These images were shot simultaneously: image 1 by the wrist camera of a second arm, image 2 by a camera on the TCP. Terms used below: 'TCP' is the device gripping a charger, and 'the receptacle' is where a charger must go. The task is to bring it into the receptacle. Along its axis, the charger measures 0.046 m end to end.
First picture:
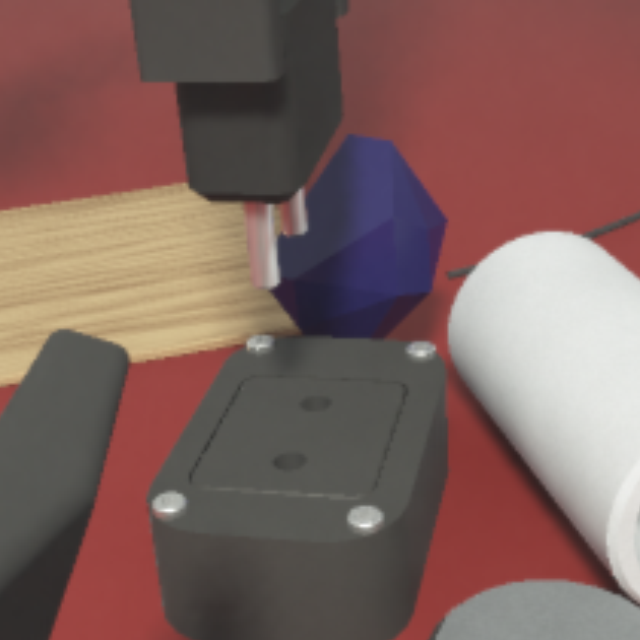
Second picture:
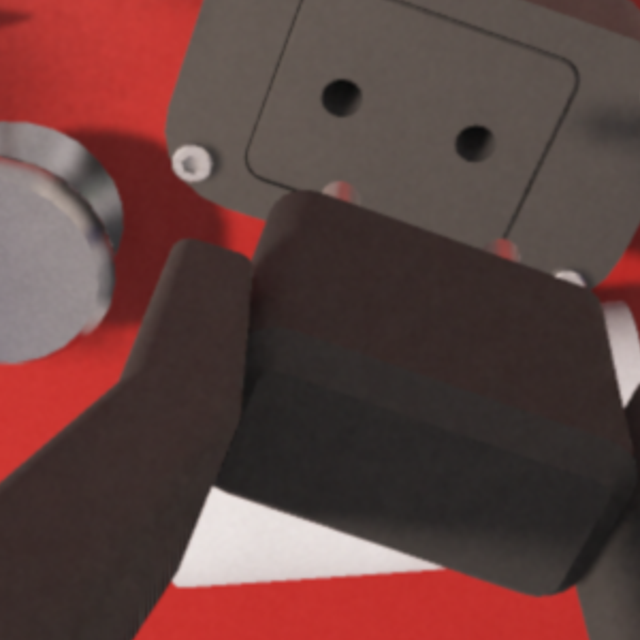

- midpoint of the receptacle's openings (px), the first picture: [303, 431]
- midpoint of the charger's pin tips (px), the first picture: [280, 257]
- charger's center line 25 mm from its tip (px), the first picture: [265, 107]
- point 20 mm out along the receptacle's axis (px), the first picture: [294, 325]
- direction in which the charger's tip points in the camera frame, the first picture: [0.08, 0.88, 0.47]
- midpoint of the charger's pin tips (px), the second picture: [420, 225]
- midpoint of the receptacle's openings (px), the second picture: [409, 121]
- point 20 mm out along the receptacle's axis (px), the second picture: [413, 188]
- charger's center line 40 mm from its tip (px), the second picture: [413, 442]
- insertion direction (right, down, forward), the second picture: [0.04, -0.44, 0.89]
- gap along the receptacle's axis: 32 mm
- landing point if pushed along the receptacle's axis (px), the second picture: [413, 113]
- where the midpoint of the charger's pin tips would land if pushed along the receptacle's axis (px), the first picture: [295, 430]
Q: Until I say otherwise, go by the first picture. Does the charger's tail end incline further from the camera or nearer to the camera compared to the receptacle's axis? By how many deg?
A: nearer, 3°
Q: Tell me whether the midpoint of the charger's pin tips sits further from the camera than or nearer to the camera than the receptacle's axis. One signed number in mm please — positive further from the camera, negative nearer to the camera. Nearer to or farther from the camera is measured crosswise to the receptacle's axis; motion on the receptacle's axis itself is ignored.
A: 0
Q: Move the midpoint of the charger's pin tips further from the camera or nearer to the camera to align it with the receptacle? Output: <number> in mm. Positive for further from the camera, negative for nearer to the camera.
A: 0
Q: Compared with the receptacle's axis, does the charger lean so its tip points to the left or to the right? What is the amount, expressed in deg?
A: right, 1°
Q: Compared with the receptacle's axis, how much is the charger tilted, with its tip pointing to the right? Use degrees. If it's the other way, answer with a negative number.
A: 1
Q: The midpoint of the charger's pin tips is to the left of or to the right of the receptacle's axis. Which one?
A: left
